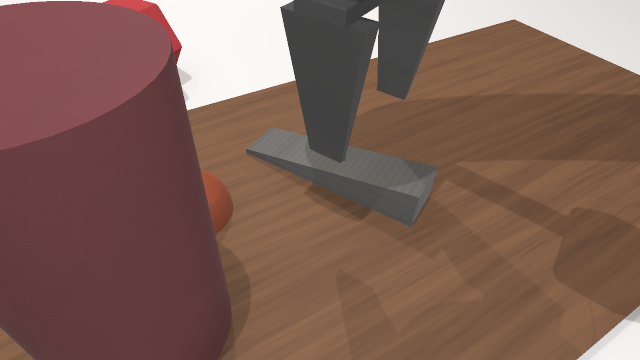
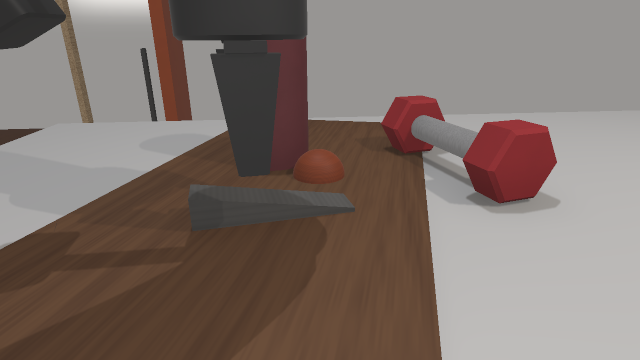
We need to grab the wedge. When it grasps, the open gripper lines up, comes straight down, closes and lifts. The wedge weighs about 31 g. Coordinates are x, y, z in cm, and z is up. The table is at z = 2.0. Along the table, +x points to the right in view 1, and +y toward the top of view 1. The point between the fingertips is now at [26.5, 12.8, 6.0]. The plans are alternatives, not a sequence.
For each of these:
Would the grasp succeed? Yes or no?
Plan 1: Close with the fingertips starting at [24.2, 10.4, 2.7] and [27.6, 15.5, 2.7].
Yes
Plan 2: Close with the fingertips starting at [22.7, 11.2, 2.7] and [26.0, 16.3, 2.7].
Yes
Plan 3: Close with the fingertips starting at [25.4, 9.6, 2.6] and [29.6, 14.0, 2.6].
Yes
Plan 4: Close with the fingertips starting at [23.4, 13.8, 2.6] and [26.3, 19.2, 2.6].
No
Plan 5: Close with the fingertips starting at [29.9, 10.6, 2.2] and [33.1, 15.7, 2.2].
No
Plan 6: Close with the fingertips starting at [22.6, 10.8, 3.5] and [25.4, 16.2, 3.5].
No
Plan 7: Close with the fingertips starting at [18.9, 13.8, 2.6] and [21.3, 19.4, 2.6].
No
